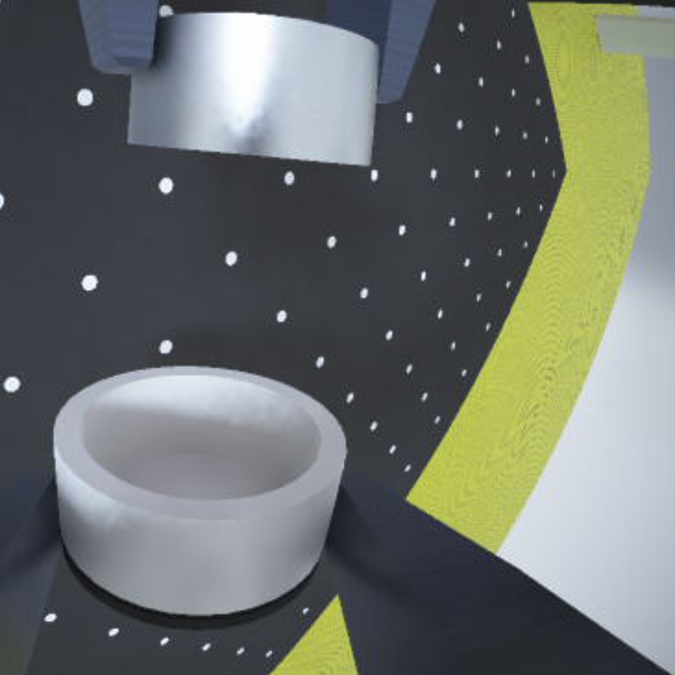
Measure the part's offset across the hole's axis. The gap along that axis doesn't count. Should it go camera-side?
Yes.
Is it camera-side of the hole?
No.
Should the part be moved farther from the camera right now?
No
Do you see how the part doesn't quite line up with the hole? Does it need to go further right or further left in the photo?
It needs to go further left.
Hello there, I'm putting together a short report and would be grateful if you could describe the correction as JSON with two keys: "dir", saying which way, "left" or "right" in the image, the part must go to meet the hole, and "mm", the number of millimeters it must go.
{"dir": "left", "mm": 5.3}
